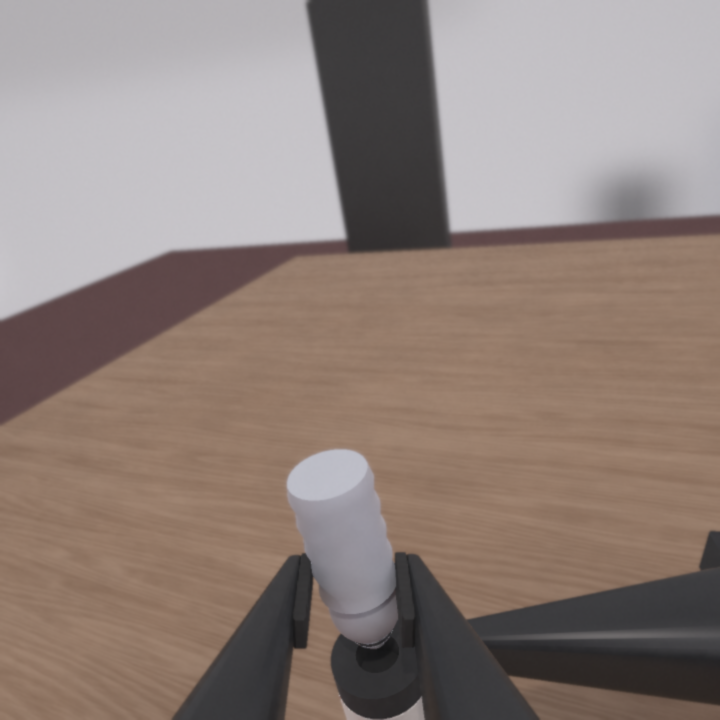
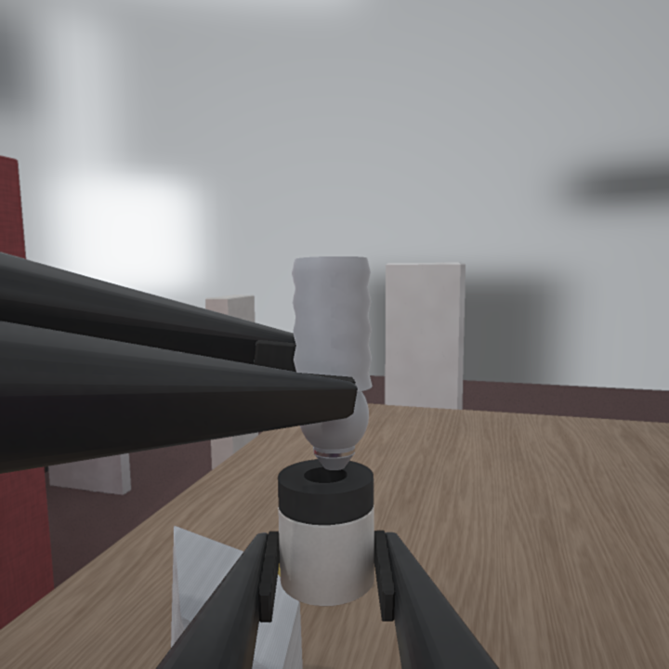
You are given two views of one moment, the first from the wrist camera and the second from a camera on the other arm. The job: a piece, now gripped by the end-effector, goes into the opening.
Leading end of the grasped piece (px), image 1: (375, 639)
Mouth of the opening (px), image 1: (377, 652)
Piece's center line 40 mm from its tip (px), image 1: (333, 495)
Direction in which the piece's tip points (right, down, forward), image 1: [0.21, 0.89, 0.40]
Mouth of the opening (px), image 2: (325, 474)
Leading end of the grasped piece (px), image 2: (334, 466)
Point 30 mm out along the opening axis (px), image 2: (323, 338)
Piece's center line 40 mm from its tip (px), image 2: (331, 283)
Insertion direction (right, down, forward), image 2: [0.01, 0.99, 0.10]
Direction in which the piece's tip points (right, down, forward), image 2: [0.02, 1.00, 0.08]
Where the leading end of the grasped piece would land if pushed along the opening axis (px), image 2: (334, 473)
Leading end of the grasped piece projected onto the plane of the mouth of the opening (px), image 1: (376, 644)

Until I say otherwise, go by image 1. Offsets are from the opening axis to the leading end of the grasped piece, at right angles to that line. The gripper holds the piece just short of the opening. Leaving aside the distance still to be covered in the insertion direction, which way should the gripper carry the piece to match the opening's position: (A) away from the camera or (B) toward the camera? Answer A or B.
B

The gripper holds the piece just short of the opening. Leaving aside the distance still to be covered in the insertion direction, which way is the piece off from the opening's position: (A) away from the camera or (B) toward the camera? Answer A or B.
A

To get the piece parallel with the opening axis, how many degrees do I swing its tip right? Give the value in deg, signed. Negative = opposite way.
-1

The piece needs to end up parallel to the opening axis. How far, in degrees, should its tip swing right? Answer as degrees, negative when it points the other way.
-1
